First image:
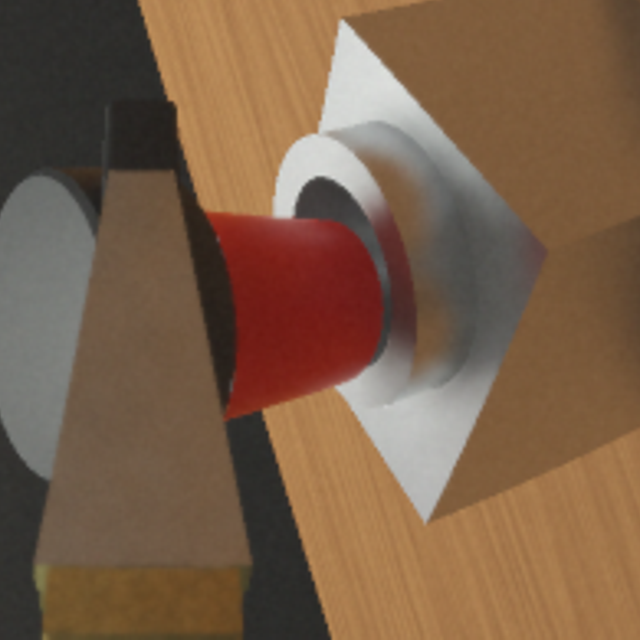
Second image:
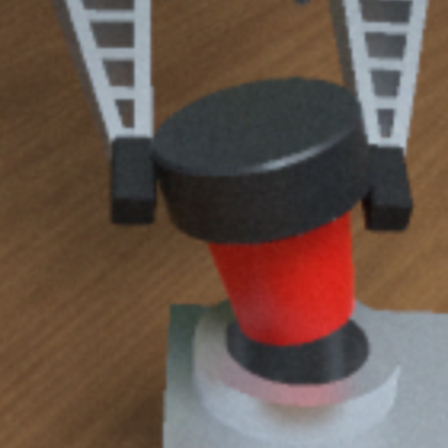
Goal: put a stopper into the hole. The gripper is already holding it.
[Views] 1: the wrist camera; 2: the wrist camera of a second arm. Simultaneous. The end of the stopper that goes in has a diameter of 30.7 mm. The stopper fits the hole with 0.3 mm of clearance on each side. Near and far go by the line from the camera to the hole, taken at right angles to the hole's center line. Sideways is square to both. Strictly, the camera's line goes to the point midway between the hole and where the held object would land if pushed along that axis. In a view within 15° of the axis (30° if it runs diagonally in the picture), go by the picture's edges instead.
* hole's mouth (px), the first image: (338, 272)
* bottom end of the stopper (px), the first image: (328, 302)
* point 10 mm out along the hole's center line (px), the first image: (279, 289)
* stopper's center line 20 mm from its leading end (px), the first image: (212, 315)
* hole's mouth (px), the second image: (297, 342)
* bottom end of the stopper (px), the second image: (296, 310)
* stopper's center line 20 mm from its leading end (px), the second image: (279, 231)
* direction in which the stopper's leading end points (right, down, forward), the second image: [0.21, 0.77, 0.61]
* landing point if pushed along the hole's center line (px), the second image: (295, 328)
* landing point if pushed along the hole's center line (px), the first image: (354, 294)
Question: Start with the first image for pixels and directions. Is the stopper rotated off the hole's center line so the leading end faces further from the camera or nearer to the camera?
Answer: further
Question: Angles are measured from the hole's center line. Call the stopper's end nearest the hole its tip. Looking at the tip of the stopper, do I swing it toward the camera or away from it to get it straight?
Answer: Toward
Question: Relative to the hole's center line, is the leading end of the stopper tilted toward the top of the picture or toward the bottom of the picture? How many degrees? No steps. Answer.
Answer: 7 degrees down
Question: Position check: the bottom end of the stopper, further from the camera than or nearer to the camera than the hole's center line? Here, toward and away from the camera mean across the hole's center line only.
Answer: nearer
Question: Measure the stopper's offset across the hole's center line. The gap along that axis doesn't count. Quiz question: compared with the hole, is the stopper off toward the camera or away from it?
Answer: Toward it
